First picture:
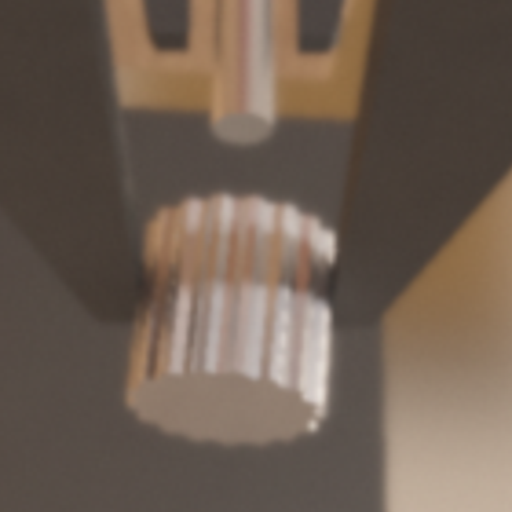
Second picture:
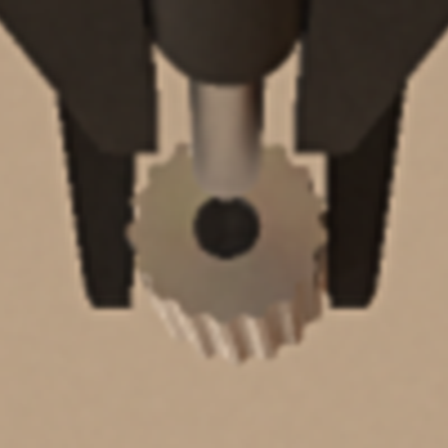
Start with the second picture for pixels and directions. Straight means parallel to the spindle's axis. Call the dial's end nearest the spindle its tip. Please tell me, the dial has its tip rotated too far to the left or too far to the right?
Too far to the left.
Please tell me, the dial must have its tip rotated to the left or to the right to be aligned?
To the right.
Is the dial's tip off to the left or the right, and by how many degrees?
The left, 4°
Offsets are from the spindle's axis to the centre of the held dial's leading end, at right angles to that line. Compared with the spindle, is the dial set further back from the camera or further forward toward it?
Further forward
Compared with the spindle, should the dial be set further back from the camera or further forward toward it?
Further back
